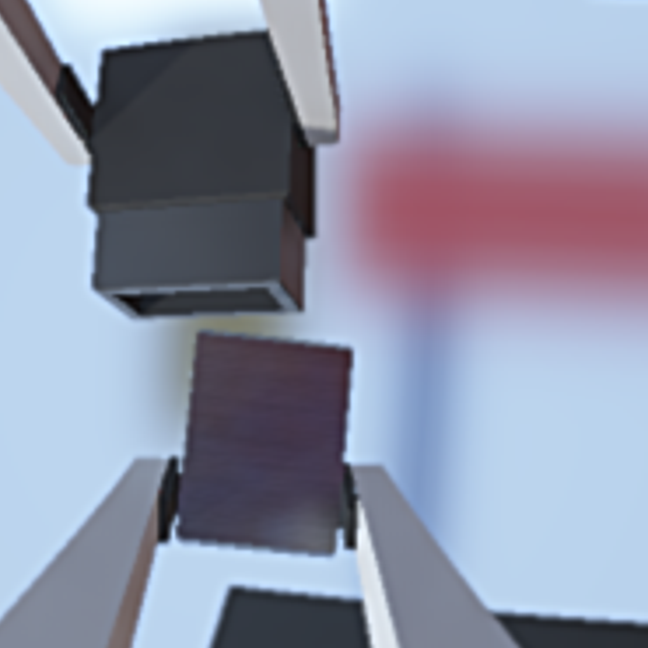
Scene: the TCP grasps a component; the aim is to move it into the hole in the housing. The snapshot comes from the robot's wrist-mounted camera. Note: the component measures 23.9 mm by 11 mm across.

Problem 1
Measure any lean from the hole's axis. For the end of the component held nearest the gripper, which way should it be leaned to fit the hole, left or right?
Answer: right
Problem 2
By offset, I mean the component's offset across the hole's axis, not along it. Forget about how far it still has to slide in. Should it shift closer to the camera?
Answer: No
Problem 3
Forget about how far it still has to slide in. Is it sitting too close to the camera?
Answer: Yes
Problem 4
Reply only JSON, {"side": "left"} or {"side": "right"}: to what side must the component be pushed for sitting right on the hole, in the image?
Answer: {"side": "left"}
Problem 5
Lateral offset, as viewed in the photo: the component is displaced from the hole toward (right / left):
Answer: Right
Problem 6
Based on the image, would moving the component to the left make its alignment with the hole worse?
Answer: No
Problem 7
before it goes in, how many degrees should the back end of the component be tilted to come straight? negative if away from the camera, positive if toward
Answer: +4°
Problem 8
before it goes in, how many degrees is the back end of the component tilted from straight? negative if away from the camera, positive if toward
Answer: -4°
